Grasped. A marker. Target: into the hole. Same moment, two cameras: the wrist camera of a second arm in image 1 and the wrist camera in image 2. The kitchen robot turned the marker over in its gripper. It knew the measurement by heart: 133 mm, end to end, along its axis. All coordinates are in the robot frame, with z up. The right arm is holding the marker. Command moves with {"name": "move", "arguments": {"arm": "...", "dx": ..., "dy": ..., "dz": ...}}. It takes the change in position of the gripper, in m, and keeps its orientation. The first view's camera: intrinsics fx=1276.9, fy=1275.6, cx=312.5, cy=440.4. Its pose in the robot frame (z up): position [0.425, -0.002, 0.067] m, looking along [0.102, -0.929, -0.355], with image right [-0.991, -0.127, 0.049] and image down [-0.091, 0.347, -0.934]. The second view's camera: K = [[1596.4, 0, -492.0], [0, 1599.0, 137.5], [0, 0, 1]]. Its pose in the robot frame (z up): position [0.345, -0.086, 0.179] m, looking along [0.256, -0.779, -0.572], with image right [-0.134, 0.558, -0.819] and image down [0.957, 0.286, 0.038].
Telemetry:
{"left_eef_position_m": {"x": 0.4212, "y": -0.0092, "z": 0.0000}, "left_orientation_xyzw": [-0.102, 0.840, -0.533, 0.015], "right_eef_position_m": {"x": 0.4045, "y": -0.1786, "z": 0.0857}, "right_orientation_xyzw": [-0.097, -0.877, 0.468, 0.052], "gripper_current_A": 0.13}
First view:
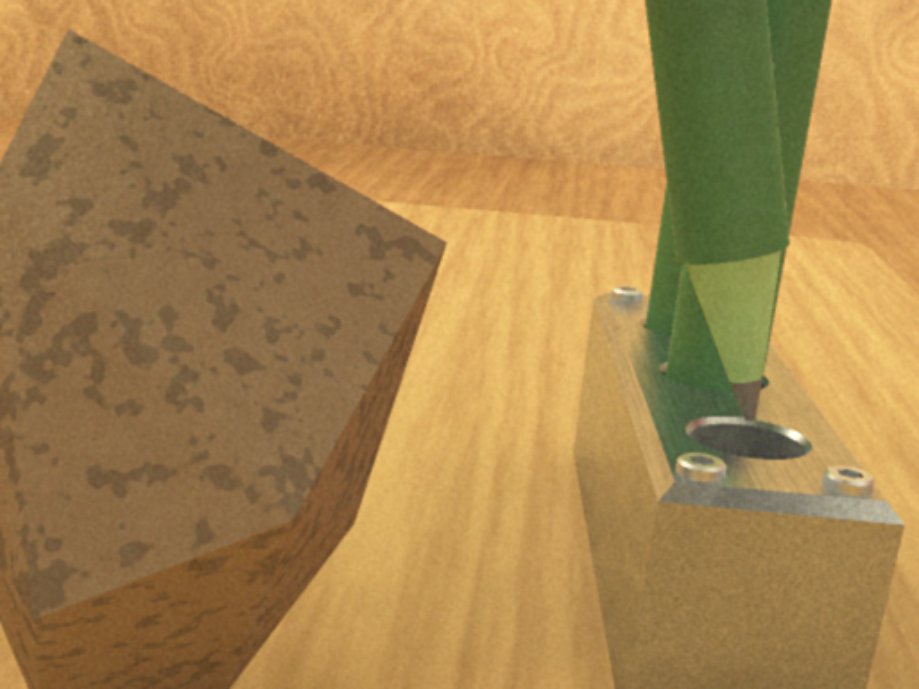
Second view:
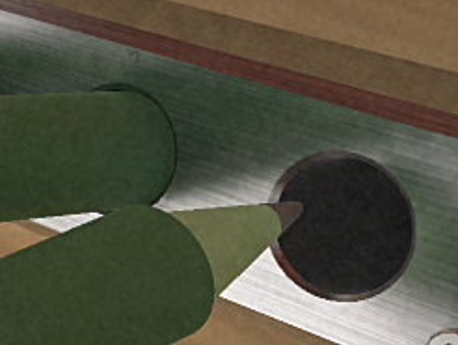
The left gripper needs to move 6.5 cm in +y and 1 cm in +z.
{"name": "move", "arguments": {"arm": "left", "dx": 0.0000, "dy": 0.0650, "dz": 0.0100}}
